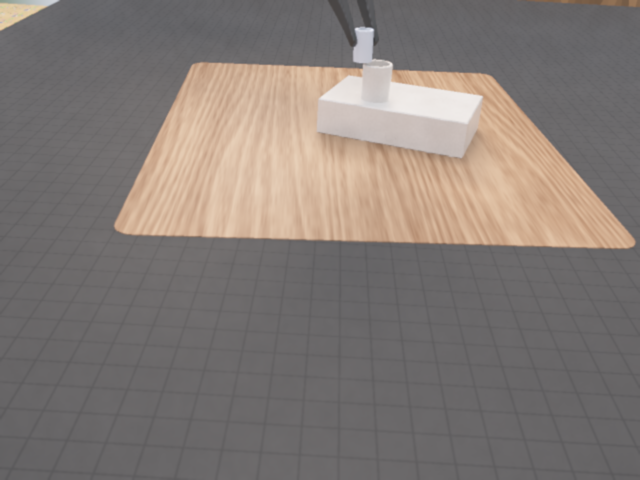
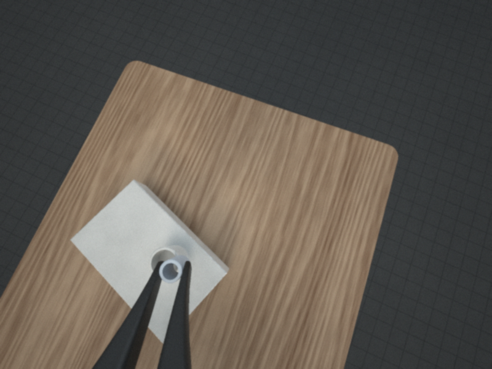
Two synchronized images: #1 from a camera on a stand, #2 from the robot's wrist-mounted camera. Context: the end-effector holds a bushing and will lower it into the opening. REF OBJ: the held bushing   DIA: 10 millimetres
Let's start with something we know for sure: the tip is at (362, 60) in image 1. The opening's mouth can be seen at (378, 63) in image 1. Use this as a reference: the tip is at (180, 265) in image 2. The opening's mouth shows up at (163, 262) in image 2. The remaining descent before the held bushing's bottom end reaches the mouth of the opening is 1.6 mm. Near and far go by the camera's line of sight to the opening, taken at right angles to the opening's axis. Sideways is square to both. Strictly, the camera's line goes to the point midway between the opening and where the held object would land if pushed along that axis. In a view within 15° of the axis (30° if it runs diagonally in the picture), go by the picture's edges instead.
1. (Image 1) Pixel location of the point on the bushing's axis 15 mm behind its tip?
(364, 32)
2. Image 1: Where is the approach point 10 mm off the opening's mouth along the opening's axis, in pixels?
(379, 44)
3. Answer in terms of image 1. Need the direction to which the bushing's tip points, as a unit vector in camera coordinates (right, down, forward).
[-0.02, 0.88, 0.47]
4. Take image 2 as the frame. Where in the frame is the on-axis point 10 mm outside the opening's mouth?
(156, 265)
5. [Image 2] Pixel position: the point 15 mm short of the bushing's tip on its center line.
(171, 270)
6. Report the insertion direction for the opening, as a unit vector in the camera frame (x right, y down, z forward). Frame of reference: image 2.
[0.01, 0.21, 0.98]
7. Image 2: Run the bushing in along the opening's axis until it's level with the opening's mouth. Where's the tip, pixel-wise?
(181, 264)
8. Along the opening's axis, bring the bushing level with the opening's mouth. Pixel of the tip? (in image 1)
(362, 63)
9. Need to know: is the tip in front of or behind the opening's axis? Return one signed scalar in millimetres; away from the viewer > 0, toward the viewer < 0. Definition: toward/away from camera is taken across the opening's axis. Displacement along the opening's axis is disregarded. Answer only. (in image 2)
-8.2
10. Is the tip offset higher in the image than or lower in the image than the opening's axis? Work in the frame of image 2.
Lower
